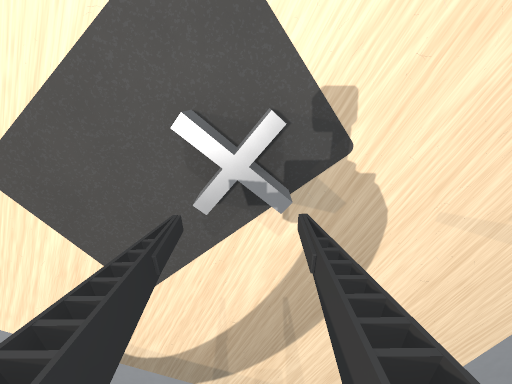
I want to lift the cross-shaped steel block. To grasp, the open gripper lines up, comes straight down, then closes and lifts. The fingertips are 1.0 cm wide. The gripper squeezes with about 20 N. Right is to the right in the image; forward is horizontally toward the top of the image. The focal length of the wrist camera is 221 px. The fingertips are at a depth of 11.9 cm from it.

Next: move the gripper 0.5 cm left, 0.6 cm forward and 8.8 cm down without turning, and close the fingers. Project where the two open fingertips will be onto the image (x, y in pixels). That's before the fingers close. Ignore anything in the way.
[206, 164] and [275, 163]

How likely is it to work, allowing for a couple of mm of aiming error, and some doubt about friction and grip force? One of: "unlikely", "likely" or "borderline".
likely
